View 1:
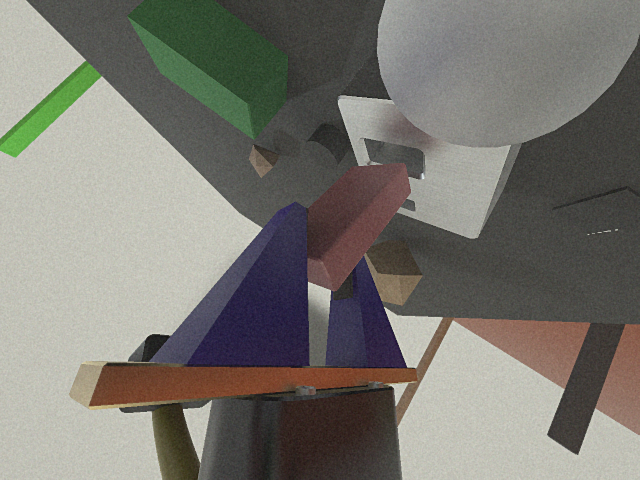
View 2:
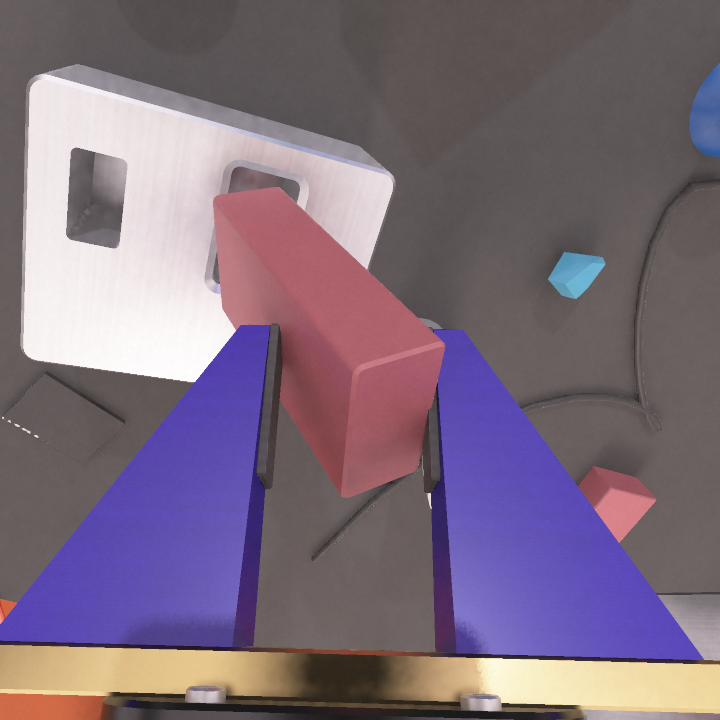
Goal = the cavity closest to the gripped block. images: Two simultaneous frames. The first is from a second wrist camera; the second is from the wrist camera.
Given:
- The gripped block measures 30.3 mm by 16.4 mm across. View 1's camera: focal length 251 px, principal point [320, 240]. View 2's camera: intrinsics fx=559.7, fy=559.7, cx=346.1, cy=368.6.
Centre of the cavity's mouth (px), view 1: [391, 158]
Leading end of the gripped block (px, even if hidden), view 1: [380, 179]
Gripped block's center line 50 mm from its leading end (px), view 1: [320, 244]
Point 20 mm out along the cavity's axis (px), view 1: [370, 189]
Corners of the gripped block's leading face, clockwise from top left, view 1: [352, 167], [404, 163], [410, 192], [360, 192]
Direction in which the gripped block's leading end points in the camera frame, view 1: [0.59, -0.64, 0.49]
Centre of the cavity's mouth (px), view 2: [255, 236]
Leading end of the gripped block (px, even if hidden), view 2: [250, 251]
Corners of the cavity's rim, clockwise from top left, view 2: [233, 166], [303, 184], [274, 297], [210, 285]
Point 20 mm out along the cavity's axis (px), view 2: [260, 264]
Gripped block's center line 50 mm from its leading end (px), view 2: [351, 377]
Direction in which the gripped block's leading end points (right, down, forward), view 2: [-0.47, -0.59, 0.66]
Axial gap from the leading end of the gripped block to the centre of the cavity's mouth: 11.9 mm
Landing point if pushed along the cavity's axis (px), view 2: [248, 235]
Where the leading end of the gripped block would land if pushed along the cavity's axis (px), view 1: [392, 161]
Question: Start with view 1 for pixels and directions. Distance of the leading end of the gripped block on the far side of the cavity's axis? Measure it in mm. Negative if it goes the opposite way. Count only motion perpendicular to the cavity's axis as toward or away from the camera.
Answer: 1.4
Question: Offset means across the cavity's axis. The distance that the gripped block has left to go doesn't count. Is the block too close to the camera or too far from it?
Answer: Too far
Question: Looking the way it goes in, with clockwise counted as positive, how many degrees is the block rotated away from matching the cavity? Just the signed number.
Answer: -16
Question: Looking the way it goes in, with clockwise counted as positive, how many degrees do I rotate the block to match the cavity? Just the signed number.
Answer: +16
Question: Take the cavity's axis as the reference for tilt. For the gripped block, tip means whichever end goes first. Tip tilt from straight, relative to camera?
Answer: 19° away from the camera.
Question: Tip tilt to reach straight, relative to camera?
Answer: 19° toward the camera.
